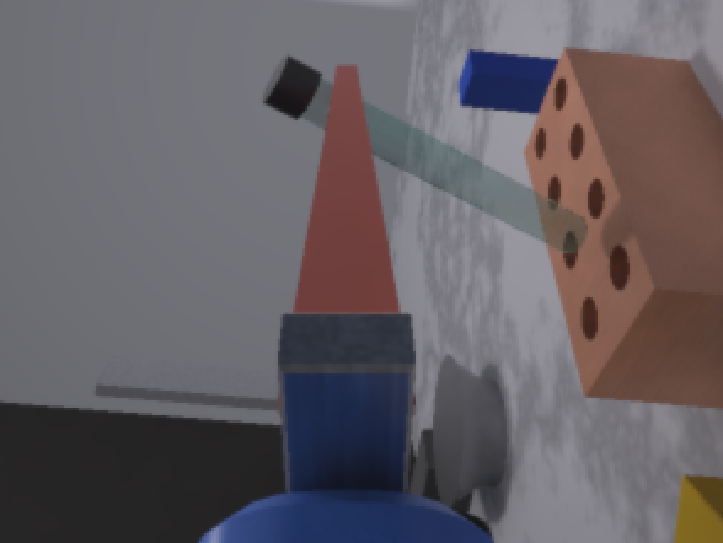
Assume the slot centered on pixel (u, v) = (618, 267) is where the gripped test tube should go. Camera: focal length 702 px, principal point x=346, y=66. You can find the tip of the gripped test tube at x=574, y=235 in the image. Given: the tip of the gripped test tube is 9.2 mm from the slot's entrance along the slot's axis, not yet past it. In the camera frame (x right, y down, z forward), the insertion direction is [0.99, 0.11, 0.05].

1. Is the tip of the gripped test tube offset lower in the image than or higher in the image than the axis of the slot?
higher

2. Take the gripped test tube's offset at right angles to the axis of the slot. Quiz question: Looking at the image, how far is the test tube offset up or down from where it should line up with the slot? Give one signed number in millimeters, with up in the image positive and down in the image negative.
+7.7 mm

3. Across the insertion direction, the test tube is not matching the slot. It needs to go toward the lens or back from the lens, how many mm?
Toward the lens, 8.8 mm.

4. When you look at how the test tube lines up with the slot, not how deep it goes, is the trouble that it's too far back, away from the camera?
Yes

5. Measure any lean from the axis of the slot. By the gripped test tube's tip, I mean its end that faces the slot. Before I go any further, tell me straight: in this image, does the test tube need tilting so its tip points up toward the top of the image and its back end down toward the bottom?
Yes

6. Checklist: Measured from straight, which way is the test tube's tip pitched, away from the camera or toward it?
The tip is pitched 15° away from the camera.

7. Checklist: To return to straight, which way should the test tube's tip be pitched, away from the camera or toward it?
The tip should be pitched 15° toward the camera.
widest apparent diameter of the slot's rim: 46 px
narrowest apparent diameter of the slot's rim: 20 px
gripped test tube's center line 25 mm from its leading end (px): x=505, y=199
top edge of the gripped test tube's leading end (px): x=580, y=218
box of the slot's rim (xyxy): [609, 244, 629, 290]
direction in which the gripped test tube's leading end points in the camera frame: [0.86, 0.46, 0.22]
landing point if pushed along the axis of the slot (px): x=605, y=238
